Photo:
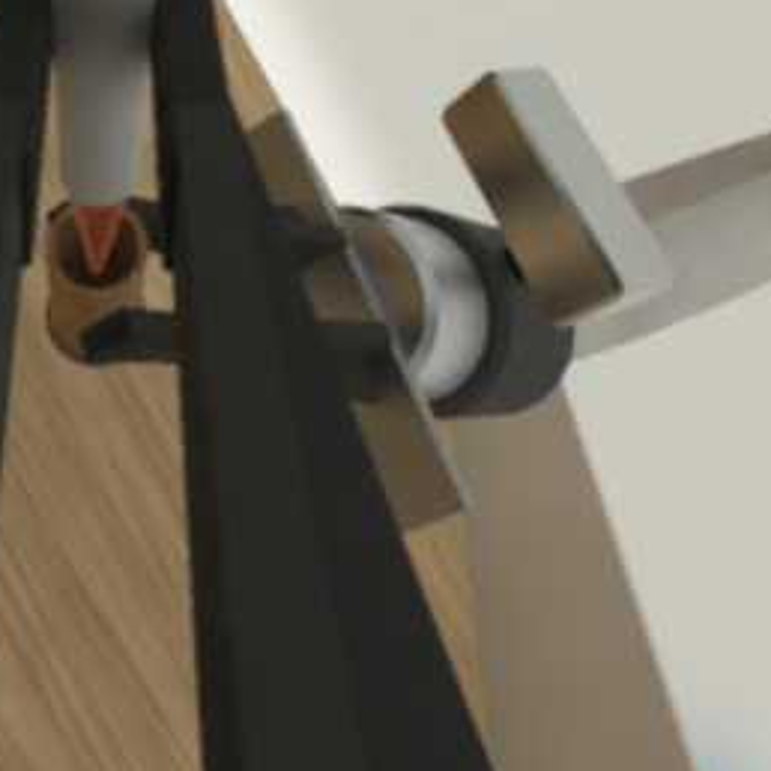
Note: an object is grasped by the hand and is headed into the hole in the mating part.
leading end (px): (96, 267)
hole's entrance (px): (97, 246)
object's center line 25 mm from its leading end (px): (98, 212)
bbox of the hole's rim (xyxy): [53, 205, 140, 289]
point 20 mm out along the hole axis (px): (97, 207)
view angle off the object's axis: 22 deg
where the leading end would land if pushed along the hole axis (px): (96, 310)
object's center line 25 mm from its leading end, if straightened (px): (98, 212)

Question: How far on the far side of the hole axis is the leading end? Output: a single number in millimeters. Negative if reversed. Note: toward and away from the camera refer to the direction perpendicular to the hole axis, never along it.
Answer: -14.4

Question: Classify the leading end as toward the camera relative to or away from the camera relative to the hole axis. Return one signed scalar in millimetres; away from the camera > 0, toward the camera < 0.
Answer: -14.4
